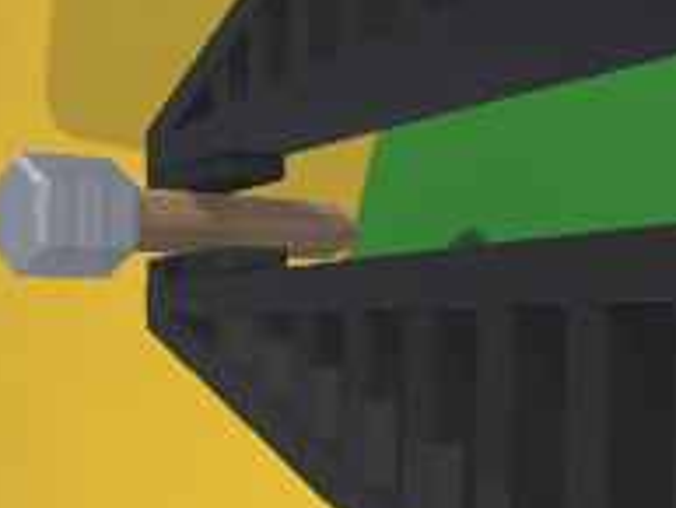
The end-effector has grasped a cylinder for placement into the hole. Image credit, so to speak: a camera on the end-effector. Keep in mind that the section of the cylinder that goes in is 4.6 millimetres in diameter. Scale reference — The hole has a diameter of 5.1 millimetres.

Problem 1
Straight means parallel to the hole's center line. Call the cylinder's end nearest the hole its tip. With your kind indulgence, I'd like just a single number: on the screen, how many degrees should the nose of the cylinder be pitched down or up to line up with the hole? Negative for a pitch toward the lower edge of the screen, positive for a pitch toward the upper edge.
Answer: -14°

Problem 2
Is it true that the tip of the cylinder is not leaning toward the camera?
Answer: Yes

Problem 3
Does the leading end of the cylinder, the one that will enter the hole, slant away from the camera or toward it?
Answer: away

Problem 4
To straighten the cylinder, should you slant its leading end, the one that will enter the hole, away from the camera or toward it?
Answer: toward

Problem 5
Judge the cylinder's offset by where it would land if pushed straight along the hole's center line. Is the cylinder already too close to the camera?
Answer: No

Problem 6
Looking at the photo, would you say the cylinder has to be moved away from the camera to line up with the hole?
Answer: No

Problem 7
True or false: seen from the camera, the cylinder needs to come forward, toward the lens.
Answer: True
